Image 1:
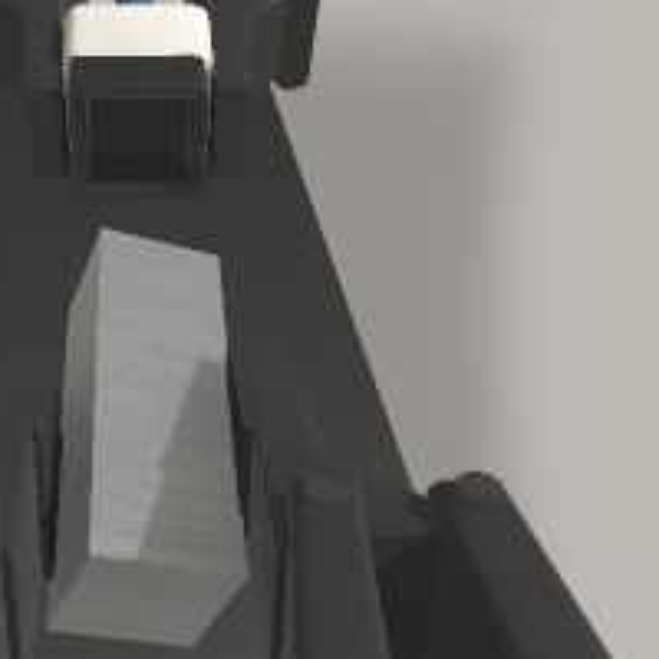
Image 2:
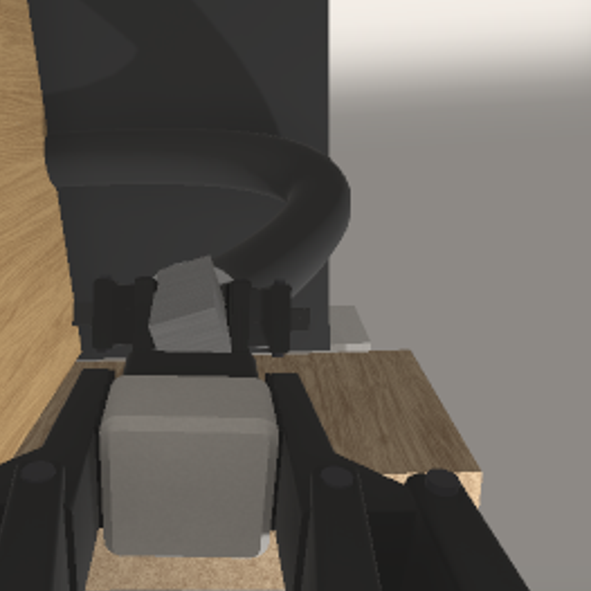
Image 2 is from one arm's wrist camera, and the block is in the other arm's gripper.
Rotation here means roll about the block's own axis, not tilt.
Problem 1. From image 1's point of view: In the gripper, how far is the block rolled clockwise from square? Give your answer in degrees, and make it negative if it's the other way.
19
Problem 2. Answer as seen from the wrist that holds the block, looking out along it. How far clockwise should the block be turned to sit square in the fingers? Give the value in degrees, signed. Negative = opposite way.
-19
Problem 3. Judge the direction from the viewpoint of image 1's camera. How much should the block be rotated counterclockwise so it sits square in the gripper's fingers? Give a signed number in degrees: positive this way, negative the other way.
19
